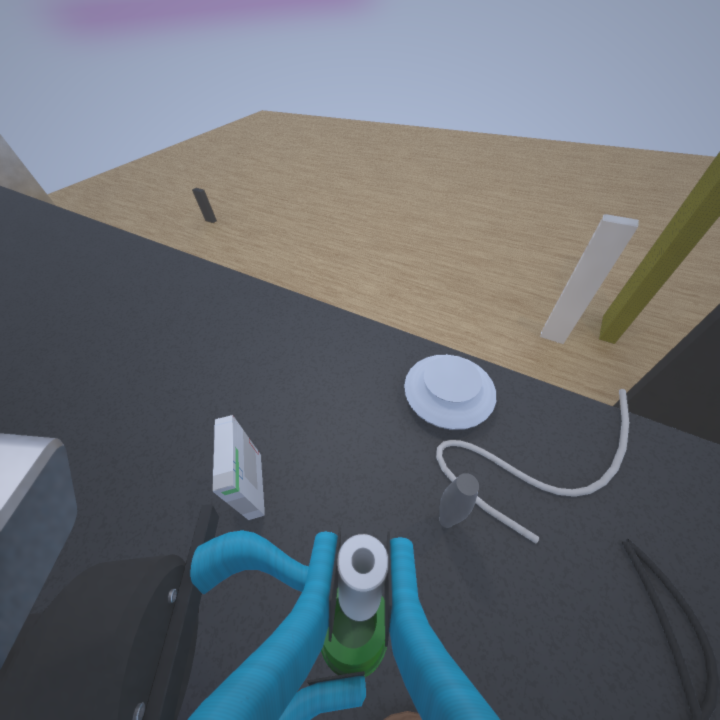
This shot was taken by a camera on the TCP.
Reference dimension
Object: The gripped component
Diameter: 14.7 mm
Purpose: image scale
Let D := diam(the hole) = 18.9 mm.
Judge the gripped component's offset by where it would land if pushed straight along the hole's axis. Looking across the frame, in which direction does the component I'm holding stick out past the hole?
To the right.
